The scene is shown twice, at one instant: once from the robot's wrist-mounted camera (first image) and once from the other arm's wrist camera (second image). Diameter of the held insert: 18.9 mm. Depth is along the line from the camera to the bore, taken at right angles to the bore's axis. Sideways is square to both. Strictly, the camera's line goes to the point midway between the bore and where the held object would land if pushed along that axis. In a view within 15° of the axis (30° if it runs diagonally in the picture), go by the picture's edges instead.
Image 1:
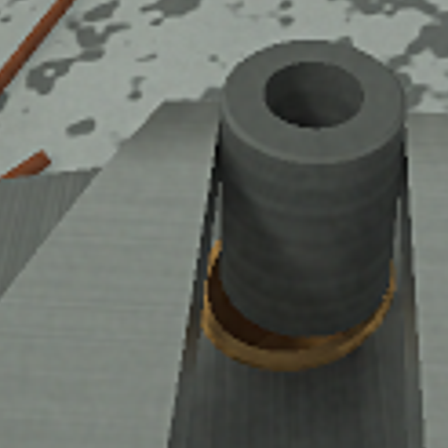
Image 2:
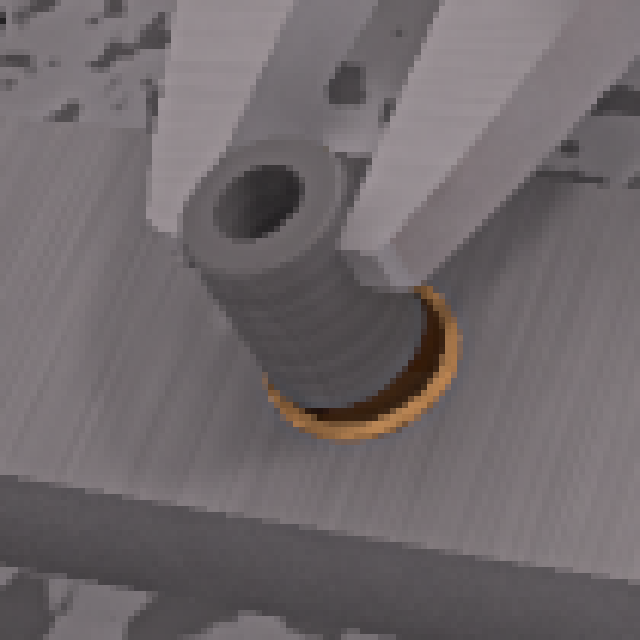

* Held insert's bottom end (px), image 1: x=305, y=266
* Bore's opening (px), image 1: x=293, y=276
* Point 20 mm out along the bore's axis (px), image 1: x=268, y=141
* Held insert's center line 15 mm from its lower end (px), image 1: x=310, y=163
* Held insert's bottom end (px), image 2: x=344, y=339
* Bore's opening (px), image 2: x=359, y=350
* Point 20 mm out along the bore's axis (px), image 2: x=317, y=243
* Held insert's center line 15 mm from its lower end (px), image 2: x=292, y=256
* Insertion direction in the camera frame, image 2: [0.04, 0.54, 0.84]
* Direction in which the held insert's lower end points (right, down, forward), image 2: [0.19, 0.56, 0.81]
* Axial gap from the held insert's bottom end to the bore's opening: 1.6 mm
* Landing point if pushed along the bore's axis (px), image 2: x=347, y=347
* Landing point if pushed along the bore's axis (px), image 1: x=307, y=276
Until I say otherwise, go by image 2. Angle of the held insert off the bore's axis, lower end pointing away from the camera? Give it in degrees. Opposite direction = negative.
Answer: -6
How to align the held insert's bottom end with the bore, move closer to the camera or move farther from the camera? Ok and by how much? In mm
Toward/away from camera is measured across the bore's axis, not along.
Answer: 1.1 mm closer
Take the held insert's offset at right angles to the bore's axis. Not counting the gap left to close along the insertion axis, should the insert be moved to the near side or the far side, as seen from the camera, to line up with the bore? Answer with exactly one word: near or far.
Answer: near
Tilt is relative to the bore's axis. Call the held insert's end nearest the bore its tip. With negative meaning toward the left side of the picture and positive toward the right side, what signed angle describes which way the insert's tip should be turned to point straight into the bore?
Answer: -7°
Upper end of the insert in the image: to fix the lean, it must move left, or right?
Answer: right
